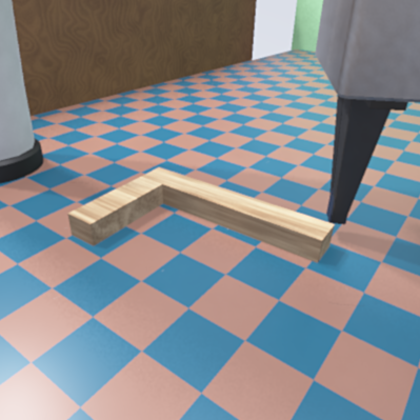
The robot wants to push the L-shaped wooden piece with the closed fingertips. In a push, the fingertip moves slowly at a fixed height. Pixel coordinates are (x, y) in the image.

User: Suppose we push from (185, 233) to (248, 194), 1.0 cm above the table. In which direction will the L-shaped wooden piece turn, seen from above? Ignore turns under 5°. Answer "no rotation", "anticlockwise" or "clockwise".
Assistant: anticlockwise
